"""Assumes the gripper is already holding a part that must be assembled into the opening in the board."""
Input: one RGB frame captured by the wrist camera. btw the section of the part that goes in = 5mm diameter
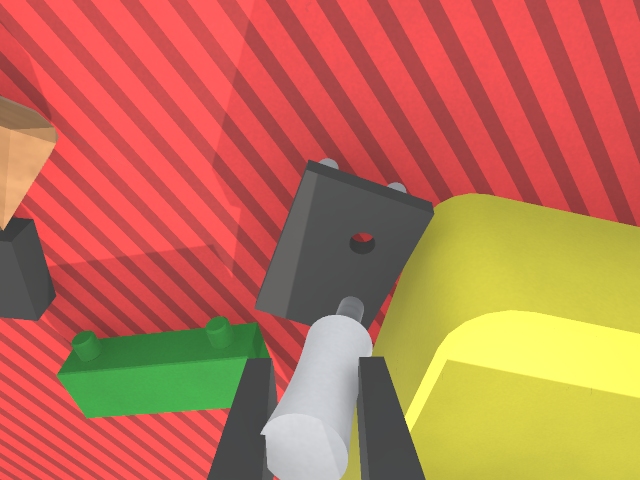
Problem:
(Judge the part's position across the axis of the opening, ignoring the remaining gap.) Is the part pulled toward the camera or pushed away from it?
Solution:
pushed
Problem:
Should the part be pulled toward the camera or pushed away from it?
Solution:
pulled
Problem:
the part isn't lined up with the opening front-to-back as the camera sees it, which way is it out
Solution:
back, away from the camera
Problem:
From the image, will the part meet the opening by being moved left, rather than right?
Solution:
No
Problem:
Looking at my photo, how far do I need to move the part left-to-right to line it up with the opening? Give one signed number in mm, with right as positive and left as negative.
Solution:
+2 mm
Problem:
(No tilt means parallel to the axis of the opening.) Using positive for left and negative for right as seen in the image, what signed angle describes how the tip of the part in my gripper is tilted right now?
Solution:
-8°
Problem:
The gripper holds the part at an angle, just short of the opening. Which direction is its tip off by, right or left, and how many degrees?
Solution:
Right, 8 degrees
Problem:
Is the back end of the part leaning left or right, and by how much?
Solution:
Left, 8°
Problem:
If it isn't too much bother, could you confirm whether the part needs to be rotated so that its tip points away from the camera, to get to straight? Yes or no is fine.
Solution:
No
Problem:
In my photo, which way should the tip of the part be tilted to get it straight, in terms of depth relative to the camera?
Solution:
Toward the camera
